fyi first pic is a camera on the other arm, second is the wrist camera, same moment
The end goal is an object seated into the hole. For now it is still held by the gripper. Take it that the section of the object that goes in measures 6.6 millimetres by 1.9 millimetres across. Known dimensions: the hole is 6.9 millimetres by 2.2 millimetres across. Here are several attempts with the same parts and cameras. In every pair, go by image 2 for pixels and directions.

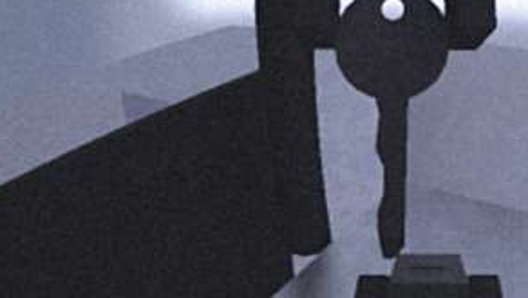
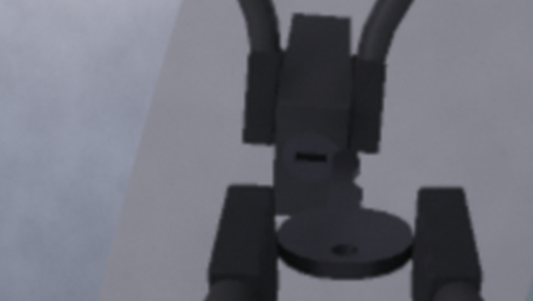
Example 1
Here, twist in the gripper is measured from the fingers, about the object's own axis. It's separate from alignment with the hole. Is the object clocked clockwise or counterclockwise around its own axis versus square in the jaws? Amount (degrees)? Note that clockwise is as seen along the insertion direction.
0°

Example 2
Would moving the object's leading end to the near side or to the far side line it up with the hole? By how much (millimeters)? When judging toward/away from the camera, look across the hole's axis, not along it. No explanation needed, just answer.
Far side, 3.4 mm

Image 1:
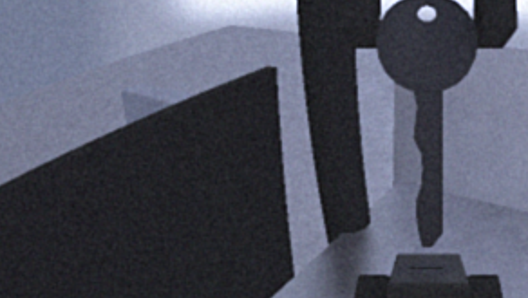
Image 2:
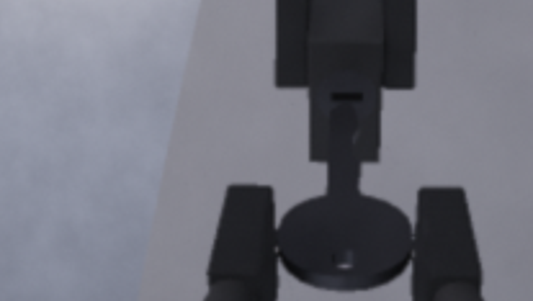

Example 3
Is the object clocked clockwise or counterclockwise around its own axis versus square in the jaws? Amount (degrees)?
0°

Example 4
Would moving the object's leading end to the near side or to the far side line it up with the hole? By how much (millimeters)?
0.0 mm

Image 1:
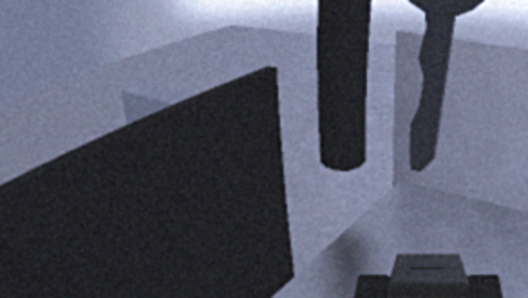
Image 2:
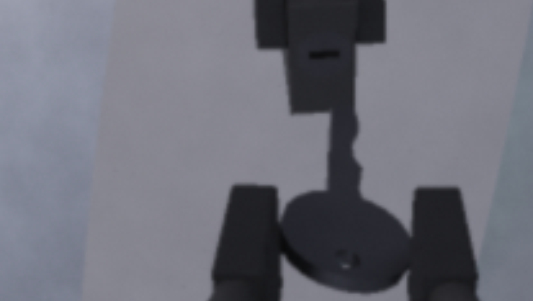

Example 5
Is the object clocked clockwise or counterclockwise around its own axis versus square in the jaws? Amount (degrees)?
Clockwise, 16°

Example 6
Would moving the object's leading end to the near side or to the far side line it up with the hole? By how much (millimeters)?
Near side, 0.4 mm
